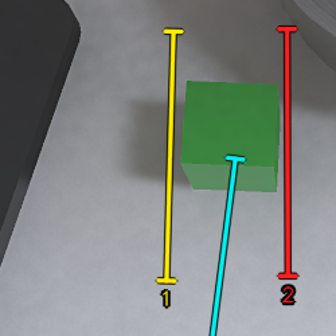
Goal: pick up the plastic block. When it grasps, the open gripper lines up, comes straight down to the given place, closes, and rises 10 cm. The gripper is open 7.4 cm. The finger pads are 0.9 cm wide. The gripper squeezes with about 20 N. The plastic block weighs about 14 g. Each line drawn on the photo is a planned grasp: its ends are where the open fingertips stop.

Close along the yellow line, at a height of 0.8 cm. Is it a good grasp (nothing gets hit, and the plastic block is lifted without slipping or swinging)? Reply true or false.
false
